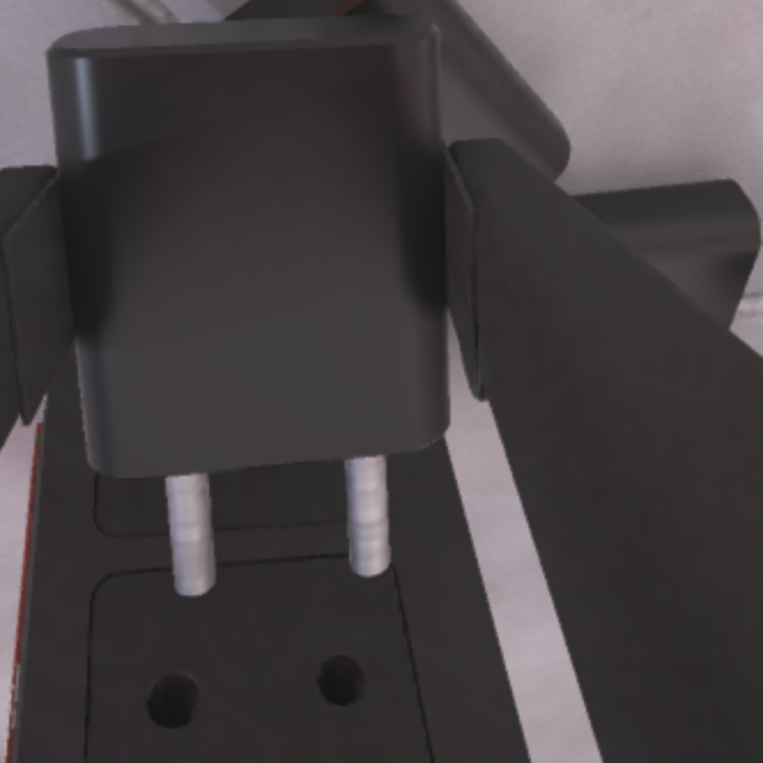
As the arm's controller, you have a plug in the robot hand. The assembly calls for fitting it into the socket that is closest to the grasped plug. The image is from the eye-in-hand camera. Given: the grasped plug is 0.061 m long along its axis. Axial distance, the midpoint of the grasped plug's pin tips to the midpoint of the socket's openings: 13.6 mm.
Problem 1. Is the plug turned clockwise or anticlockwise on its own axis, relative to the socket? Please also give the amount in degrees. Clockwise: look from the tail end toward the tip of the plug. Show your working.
Across its tip, its midline runs from (176, 587) to (388, 563)
Matched to the socket, that would run from (175, 600) to (386, 552)
So it's rolled about 10° clockwise
Answer: 10° clockwise
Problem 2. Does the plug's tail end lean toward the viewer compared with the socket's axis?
No
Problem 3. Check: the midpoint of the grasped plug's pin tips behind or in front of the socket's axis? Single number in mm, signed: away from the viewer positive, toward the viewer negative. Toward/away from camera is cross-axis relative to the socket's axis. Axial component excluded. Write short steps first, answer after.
Tip at (283, 575), socket at (260, 688)
Gap along the axis ≈ 13.6 mm
Pushed straight in, it lands at (260, 638)
Its miss has a component of 46.1 px away from the viewer
Scale that way ≈ 9.11 px/mm
Offset = 46.1 / 9.11 = 5.1 mm
Answer: 5.1
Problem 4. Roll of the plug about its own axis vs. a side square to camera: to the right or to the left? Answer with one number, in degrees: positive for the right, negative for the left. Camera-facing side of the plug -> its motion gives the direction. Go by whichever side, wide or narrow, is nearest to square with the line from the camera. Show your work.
Across its tip, its midline runs from (176, 587) to (388, 563)
Square to the camera, that would run from (175, 593) to (387, 558)
So it's rolled about 4° to the left
Answer: -4
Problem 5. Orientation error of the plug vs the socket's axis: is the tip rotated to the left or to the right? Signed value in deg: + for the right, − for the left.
21
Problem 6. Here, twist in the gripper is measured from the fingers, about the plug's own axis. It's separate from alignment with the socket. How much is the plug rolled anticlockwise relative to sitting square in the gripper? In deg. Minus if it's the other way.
0
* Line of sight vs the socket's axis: 26°
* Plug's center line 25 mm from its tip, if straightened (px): (334, 437)
